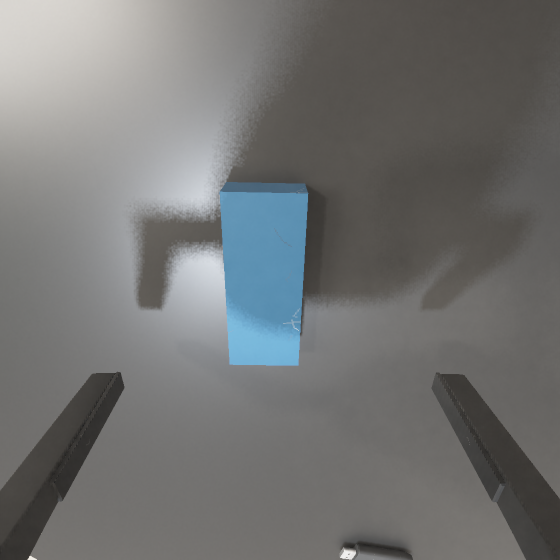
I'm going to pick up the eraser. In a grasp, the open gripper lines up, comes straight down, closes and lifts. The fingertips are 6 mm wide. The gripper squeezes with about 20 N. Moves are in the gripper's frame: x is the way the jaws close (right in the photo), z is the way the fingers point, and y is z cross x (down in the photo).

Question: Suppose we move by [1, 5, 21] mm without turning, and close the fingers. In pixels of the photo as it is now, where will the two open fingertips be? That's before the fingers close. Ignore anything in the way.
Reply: [152, 347] and [409, 347]

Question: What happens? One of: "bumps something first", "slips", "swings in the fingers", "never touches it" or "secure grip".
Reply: secure grip
